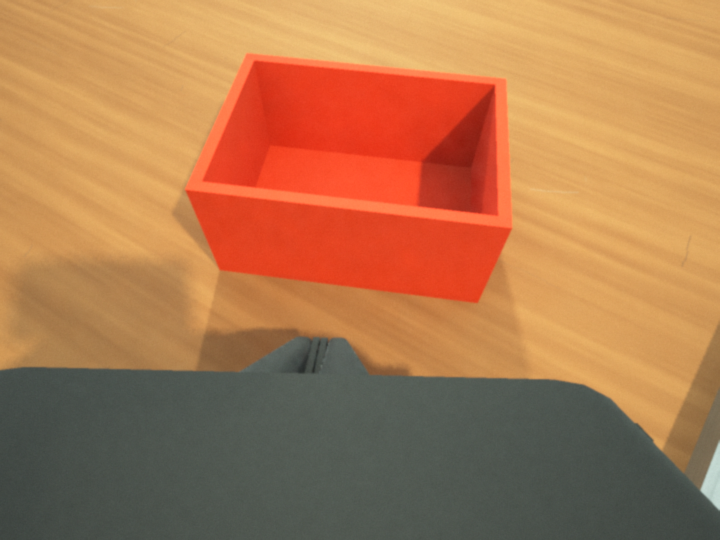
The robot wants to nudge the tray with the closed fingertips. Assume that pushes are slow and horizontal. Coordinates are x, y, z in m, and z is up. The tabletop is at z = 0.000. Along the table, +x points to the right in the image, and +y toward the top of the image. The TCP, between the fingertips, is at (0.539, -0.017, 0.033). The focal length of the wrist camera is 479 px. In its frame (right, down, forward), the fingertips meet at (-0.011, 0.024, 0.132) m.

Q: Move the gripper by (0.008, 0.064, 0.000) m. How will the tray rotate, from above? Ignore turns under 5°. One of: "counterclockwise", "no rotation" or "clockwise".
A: no rotation

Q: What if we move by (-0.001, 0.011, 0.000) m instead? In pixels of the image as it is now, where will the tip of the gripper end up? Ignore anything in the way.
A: (319, 320)

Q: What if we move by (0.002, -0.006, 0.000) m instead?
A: (327, 379)

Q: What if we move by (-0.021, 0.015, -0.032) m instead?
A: (267, 352)
